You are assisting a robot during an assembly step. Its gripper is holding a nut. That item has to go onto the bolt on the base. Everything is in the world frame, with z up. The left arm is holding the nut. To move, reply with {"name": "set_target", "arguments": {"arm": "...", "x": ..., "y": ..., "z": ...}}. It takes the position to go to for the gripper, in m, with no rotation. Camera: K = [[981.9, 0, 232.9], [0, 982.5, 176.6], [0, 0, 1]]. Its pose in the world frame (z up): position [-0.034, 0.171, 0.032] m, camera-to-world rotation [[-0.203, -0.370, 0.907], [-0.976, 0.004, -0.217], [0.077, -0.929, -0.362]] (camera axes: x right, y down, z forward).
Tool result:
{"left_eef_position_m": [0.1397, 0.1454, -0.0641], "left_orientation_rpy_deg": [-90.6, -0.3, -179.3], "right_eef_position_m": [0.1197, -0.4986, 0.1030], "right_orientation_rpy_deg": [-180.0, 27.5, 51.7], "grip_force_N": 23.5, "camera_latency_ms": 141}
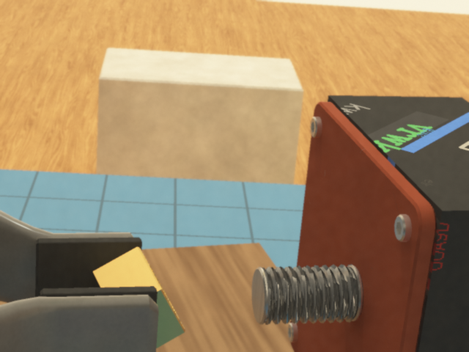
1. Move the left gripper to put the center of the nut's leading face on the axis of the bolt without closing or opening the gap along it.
{"name": "set_target", "arguments": {"arm": "left", "x": 0.1350, "y": 0.1454, "z": -0.0639}}
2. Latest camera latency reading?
141 ms
